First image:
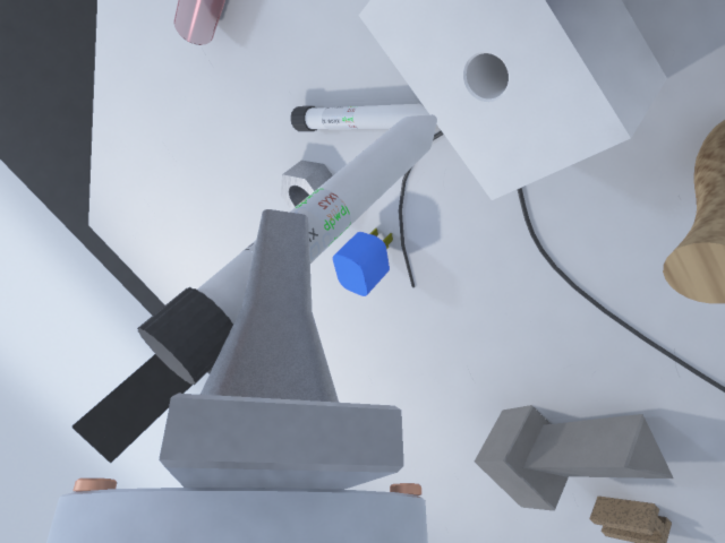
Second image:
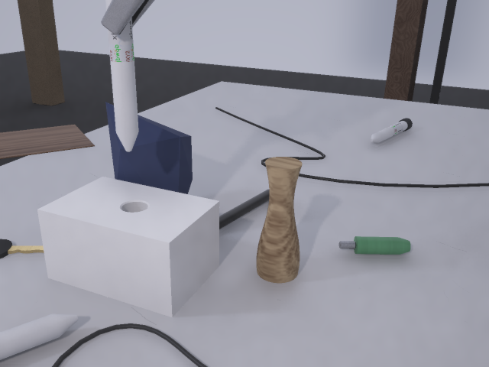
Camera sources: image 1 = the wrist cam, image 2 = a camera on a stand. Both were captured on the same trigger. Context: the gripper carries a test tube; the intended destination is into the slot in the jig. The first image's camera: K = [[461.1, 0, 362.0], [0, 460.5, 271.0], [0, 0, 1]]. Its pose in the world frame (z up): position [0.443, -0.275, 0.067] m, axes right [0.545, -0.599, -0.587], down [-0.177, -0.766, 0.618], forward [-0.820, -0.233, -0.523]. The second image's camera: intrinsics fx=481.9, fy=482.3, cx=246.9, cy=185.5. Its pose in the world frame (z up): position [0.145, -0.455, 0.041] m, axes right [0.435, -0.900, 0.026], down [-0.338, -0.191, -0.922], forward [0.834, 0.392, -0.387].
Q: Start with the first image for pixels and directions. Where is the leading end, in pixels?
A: (433, 119)

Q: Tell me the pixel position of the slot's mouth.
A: (485, 77)

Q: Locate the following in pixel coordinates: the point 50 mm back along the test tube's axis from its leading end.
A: (330, 210)

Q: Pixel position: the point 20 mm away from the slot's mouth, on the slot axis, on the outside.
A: (457, 102)

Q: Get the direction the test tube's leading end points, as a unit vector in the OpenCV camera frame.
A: [0.59, -0.62, 0.52]

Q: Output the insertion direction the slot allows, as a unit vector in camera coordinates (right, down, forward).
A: [0.59, -0.62, 0.52]

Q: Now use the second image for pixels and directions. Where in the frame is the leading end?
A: (128, 150)

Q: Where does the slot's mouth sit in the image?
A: (134, 206)

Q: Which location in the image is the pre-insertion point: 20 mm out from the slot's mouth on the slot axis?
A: (132, 174)

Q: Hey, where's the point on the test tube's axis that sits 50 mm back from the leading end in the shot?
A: (122, 59)

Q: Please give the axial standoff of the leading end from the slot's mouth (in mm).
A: 34 mm

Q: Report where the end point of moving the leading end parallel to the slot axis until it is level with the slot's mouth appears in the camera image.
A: (132, 205)

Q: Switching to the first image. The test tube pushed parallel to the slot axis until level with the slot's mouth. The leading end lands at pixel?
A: (483, 75)

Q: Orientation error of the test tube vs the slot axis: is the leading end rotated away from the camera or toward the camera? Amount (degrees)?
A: 0°

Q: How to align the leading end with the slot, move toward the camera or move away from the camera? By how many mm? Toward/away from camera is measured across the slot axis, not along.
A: 0 mm

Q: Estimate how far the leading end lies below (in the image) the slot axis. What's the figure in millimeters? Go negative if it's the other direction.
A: -1

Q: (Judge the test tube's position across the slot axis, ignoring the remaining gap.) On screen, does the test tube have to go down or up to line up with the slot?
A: Down
